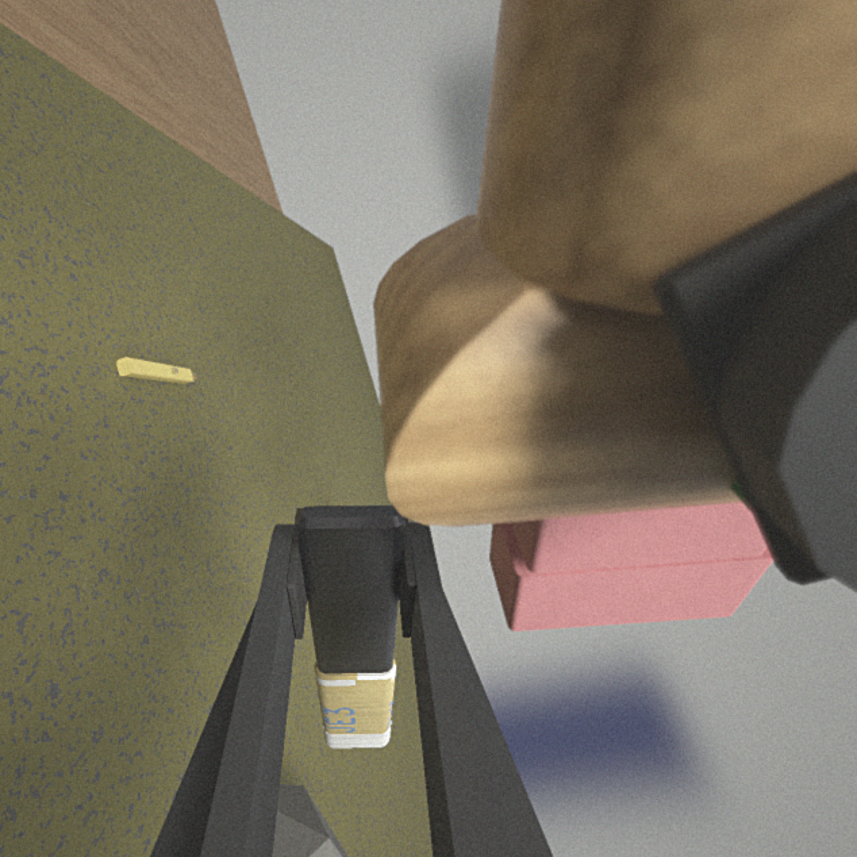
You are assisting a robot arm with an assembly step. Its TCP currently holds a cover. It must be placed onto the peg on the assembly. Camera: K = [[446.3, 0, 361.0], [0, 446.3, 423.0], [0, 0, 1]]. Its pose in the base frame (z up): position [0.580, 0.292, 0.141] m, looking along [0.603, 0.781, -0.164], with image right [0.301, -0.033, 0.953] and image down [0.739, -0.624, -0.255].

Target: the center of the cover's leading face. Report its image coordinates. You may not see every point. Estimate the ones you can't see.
(600, 584)
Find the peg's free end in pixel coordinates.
(350, 511)
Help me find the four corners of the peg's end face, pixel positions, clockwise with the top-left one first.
(302, 506), (397, 505), (399, 516), (301, 518)
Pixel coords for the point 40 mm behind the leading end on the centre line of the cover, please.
(743, 203)
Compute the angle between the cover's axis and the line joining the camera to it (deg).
36°
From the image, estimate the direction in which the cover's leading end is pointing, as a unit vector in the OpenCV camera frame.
[0.12, 0.78, 0.62]
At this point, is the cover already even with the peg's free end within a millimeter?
no
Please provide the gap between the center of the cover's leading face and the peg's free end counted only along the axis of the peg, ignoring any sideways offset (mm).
9.5 mm
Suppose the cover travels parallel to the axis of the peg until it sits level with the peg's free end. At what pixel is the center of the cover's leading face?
(575, 625)
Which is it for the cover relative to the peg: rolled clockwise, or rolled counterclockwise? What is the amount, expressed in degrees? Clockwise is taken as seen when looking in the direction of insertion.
0°
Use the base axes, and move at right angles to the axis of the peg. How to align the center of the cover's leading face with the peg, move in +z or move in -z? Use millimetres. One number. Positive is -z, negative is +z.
27.0
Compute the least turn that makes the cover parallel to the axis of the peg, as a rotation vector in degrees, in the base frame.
[0, 7, 0]
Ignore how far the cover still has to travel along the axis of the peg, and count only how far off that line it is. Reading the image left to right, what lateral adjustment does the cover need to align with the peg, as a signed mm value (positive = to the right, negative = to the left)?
-33.3 mm
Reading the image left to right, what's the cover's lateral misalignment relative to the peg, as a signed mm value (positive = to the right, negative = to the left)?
+33.3 mm
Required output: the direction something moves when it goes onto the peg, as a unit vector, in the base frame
[0.95, 0.00, -0.30]
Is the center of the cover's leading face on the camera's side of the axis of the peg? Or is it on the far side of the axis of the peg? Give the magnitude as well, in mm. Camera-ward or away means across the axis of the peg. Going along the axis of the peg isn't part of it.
camera's side, 8.7 mm
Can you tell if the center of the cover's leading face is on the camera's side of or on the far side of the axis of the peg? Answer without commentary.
camera's side
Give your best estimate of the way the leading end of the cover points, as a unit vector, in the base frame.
[0.98, 0.00, -0.18]
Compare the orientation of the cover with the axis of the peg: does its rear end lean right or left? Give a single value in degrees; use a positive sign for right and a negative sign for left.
-6
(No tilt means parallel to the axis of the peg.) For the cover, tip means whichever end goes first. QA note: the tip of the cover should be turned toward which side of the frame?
Left
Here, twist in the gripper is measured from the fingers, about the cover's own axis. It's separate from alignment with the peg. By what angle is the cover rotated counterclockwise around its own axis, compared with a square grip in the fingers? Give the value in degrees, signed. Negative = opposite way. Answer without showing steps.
10
